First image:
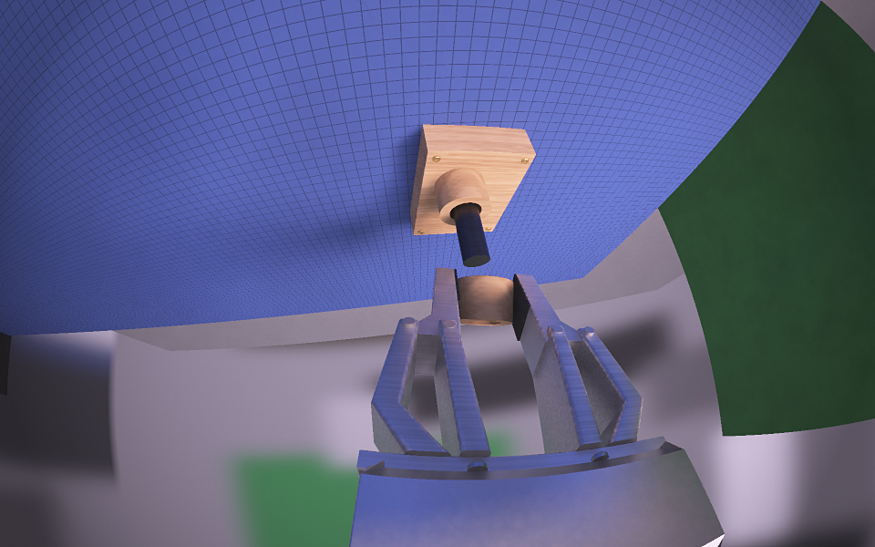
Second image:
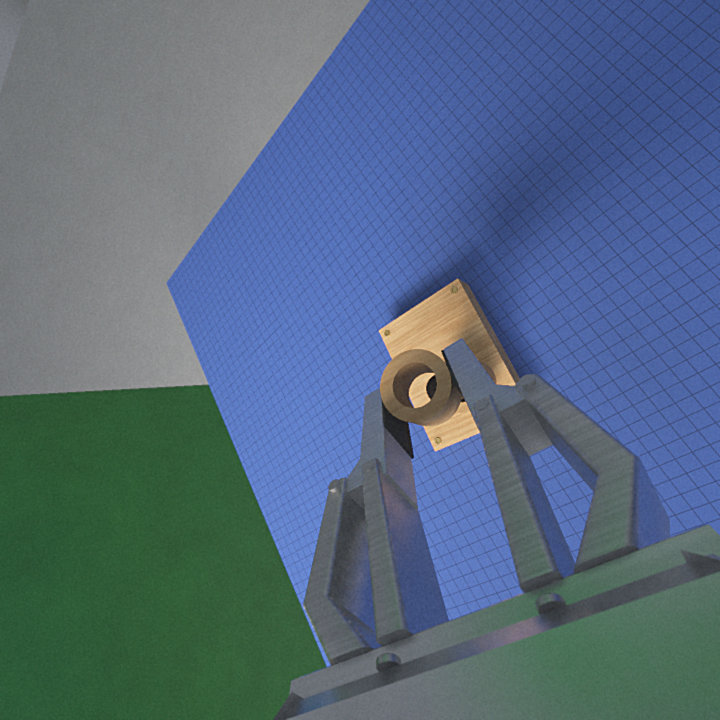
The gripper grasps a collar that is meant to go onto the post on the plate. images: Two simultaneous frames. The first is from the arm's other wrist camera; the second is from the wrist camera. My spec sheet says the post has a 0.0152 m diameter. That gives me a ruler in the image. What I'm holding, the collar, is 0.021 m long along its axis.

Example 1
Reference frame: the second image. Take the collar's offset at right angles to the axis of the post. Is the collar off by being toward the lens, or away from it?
Away from the lens, 1.2 mm.
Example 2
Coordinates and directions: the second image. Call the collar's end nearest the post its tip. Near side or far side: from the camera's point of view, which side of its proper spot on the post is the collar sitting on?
Far side
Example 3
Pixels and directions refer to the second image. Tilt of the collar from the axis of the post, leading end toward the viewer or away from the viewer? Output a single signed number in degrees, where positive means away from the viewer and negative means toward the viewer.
8
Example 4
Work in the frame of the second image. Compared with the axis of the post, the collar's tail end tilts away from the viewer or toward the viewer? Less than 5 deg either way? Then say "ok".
Toward
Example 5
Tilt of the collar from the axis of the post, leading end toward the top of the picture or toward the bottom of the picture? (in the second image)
Down
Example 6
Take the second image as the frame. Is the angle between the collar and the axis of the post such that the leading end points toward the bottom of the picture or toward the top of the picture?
Down
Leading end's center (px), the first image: (484, 282)
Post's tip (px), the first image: (476, 261)
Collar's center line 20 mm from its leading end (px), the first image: (482, 320)
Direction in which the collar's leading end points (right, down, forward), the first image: [0.07, -0.97, 0.25]
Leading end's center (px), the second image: (428, 393)
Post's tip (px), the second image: (440, 388)
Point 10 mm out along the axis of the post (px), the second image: (432, 390)
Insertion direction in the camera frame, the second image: [0.52, -0.01, 0.85]
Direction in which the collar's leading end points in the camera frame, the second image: [0.43, 0.23, 0.87]
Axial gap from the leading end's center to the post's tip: 12.7 mm
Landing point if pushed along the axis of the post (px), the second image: (438, 391)
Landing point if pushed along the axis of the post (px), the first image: (479, 260)
